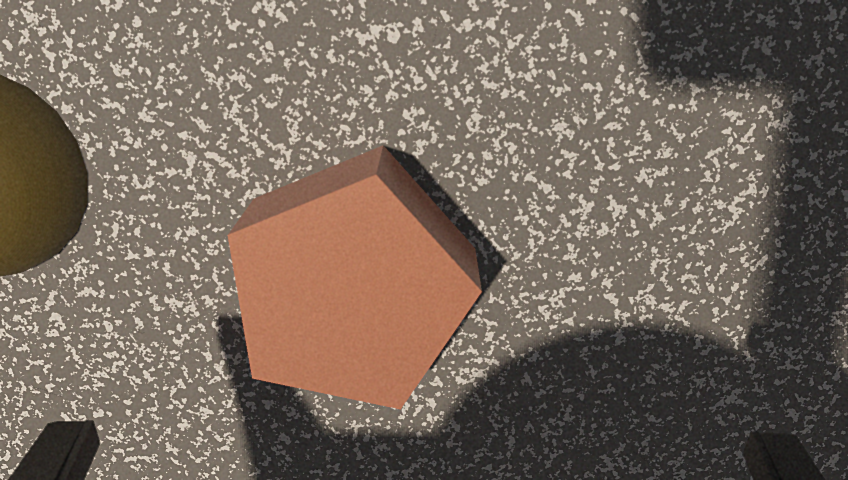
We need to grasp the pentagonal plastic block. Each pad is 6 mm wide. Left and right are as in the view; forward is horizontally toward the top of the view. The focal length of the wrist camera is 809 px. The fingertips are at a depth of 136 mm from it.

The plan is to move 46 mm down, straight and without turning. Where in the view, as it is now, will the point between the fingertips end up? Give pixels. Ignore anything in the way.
(423, 318)

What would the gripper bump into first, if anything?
Nothing
